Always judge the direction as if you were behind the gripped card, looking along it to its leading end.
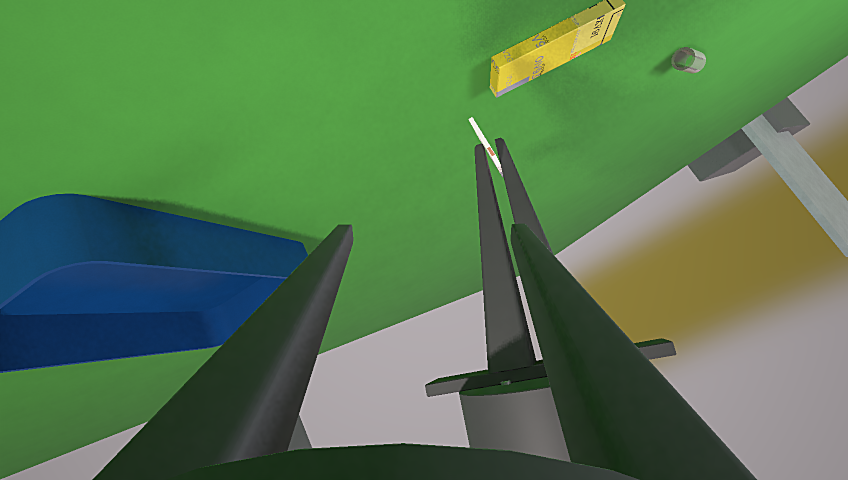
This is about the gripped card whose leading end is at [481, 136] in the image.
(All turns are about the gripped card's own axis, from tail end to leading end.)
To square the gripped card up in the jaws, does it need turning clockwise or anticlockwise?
anticlockwise
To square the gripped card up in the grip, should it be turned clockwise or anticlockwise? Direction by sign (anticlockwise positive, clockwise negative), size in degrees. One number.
17
